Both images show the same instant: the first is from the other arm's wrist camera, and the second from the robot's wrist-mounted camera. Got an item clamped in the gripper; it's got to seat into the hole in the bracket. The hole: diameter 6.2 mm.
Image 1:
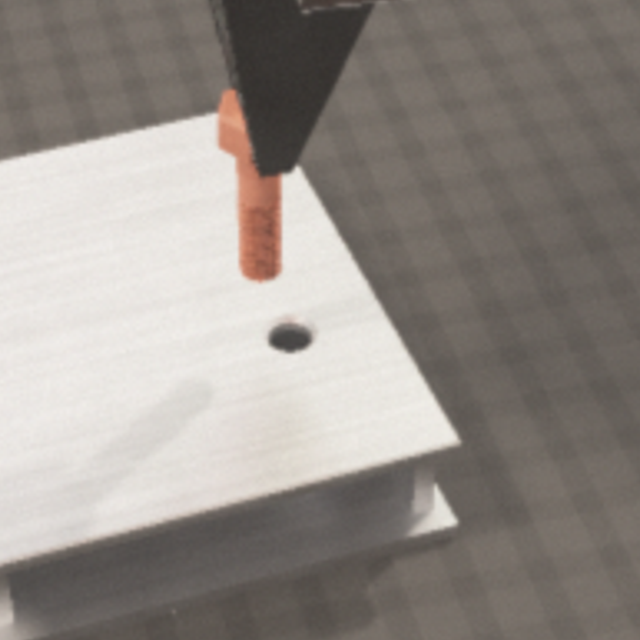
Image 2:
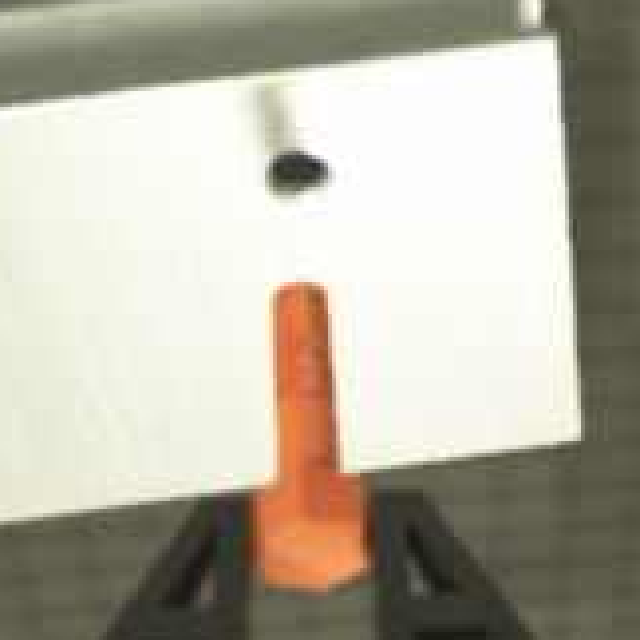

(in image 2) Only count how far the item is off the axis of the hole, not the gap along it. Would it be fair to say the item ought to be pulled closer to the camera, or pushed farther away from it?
pulled
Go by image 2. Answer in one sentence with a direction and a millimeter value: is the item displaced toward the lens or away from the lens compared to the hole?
It is displaced 4 mm away from the lens.
